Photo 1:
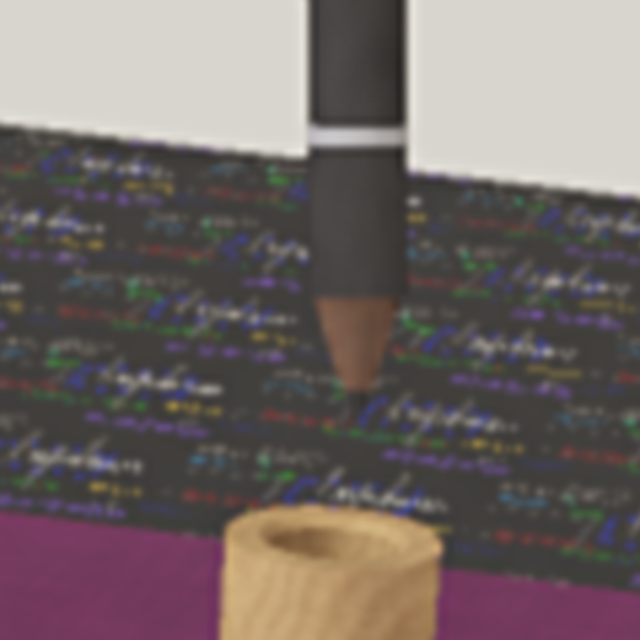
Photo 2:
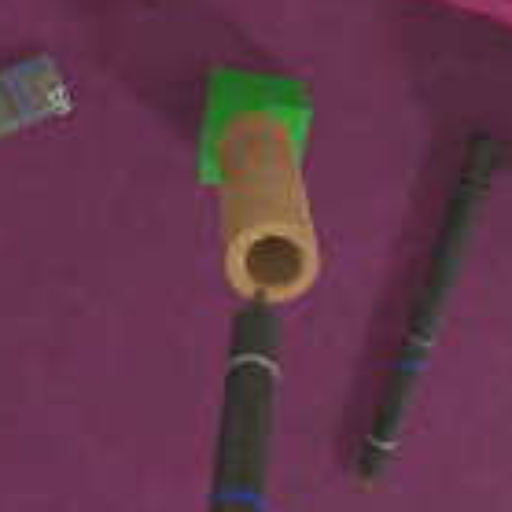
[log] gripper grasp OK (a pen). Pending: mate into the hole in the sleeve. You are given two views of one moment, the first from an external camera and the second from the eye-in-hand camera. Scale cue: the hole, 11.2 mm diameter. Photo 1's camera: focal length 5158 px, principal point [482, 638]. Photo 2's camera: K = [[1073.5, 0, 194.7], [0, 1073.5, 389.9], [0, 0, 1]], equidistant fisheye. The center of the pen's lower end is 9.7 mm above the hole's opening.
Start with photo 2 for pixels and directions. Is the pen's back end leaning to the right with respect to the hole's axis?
no
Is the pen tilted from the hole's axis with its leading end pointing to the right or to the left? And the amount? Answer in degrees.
8° right
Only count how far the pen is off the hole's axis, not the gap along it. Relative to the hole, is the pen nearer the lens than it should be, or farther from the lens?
Nearer
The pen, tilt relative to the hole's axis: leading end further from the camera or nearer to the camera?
nearer
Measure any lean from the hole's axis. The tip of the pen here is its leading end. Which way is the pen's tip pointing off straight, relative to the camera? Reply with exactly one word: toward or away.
toward
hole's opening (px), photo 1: [333, 537]
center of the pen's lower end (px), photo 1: [357, 420]
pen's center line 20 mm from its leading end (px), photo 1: [357, 182]
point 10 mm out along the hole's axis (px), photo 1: [340, 424]
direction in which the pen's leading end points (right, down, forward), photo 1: [0.00, 0.99, 0.16]
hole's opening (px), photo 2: [272, 263]
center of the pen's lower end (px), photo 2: [260, 288]
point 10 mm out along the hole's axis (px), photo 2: [276, 290]
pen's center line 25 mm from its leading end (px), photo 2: [251, 380]
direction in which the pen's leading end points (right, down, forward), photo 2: [0.11, -0.69, 0.72]
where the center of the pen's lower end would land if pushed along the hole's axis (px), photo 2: [257, 261]
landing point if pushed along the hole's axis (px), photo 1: [350, 529]
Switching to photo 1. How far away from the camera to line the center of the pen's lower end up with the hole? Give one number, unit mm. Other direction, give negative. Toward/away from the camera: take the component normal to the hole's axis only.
-3
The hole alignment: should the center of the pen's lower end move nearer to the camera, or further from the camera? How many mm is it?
3 mm nearer
